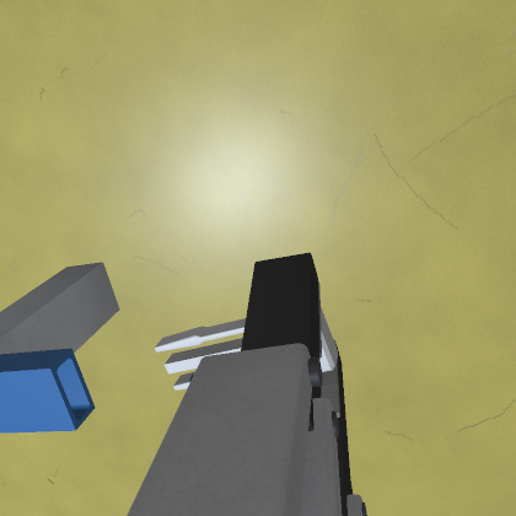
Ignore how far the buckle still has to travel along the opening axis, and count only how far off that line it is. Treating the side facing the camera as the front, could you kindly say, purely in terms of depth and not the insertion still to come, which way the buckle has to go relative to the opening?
Toward the front
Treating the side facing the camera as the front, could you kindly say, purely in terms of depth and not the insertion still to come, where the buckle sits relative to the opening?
Behind it
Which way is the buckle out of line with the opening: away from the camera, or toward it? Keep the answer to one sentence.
It is out of line away from the camera.
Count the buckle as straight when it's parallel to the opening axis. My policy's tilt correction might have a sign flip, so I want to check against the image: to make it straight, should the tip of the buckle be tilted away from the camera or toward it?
The tip should be tilted toward the camera.
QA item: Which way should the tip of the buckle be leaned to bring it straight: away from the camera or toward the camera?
The tip should be leaned 5° toward the camera.
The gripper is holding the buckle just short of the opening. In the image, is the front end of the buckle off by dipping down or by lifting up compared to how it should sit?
down
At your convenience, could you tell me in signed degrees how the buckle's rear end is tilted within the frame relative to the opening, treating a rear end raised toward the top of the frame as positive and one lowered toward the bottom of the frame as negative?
+7°
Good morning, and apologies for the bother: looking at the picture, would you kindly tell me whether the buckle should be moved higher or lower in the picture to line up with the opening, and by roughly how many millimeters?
Lower, by 5 mm
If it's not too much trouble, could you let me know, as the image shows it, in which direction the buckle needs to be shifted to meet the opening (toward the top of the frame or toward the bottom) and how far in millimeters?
Toward the bottom of the frame, 5 mm
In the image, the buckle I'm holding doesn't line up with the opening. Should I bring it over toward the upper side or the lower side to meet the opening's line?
lower
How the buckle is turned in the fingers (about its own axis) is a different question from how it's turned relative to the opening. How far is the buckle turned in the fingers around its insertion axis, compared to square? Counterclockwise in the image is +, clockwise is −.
-18°
